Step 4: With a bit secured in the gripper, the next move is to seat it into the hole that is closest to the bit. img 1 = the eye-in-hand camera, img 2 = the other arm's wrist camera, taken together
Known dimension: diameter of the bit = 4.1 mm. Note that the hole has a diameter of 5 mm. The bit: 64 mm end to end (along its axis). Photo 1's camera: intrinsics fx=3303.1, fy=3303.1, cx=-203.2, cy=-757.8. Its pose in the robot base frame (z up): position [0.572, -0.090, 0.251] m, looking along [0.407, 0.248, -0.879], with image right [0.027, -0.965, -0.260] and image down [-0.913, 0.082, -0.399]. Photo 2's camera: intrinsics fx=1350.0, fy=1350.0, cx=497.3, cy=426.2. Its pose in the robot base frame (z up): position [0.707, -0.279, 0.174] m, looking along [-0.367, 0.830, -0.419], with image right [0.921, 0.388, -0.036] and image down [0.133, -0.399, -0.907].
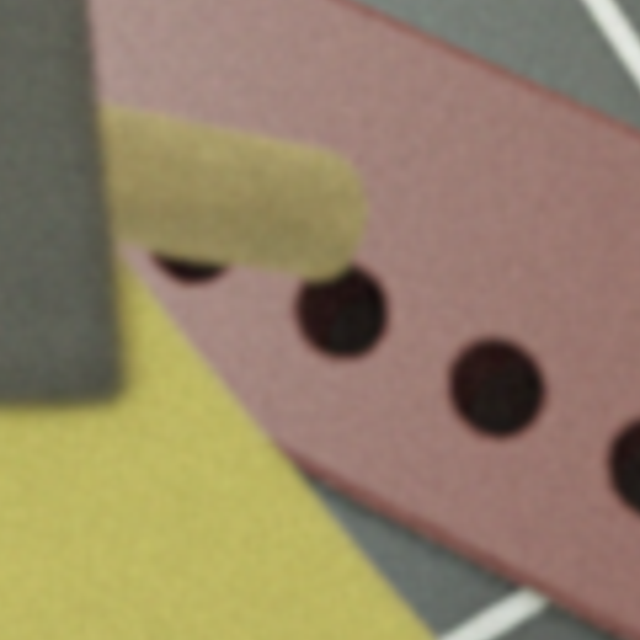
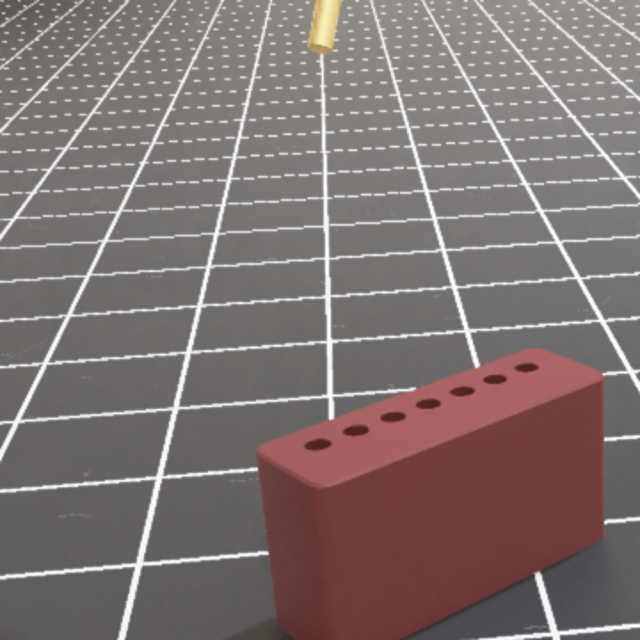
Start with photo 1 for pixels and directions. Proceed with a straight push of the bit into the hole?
No. Tilt the bit's rear end 31 degrees right, pivoting on its leading end. Shift the bit 0.6 mm right and 0.9 mm toward the top of the picture. Then guide it straight in.
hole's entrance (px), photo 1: (496, 387)
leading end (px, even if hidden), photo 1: (324, 215)
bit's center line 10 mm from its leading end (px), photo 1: (126, 177)
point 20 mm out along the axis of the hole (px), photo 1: (464, 347)
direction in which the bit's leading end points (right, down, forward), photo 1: [0.72, 0.30, 0.63]
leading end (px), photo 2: (319, 50)
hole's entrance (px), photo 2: (355, 430)
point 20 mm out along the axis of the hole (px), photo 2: (347, 331)
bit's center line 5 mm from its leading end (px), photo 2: (324, 21)
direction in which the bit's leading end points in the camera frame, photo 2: [-0.17, 0.98, -0.06]
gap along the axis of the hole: 70.1 mm
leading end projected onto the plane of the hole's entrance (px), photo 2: (353, 428)
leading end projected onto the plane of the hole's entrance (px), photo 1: (486, 405)
